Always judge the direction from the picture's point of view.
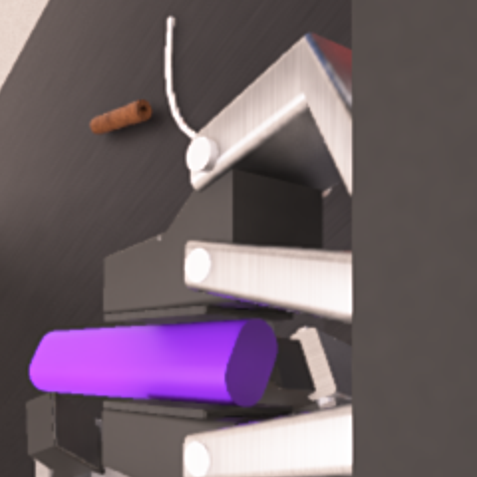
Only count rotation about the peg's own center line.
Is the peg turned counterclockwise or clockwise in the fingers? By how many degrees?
clockwise, 27°
